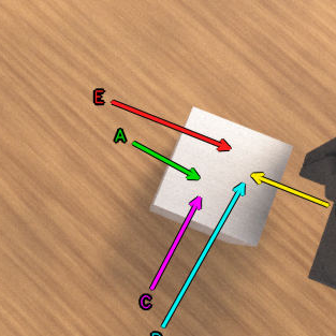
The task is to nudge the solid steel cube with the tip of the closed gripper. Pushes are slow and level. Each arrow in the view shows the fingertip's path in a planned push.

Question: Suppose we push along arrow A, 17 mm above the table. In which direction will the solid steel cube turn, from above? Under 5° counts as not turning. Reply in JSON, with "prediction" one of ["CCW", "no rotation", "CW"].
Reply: {"prediction": "no rotation"}
